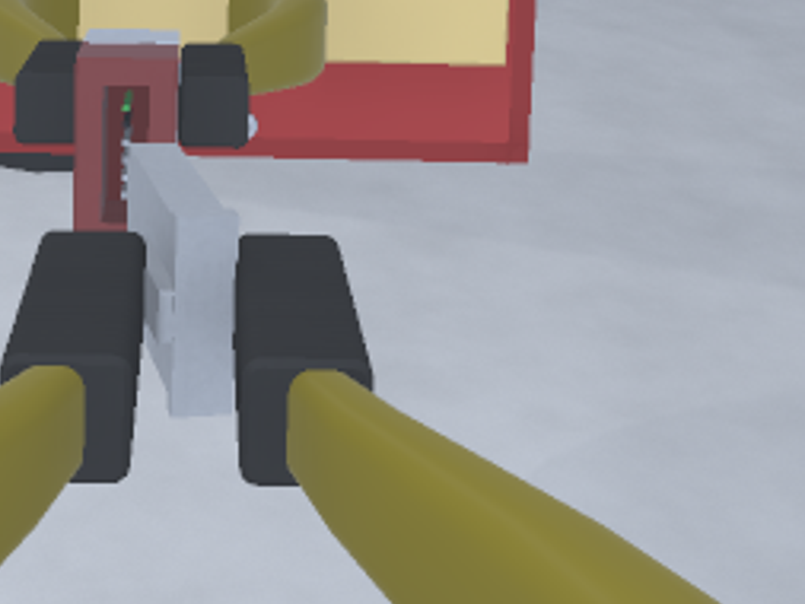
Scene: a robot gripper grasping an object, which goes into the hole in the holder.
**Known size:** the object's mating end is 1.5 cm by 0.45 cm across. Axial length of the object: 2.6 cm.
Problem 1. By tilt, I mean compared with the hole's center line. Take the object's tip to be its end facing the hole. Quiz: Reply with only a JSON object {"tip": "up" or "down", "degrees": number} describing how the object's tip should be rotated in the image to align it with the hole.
{"tip": "down", "degrees": 3}
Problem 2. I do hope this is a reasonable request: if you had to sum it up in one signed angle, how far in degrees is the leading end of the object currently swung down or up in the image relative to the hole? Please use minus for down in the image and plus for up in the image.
+3°
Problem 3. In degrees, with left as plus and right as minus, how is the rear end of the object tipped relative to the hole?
-11°
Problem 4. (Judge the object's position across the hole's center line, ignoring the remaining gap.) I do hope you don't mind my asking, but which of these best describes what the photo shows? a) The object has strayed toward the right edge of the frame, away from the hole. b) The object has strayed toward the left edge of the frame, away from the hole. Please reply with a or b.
a
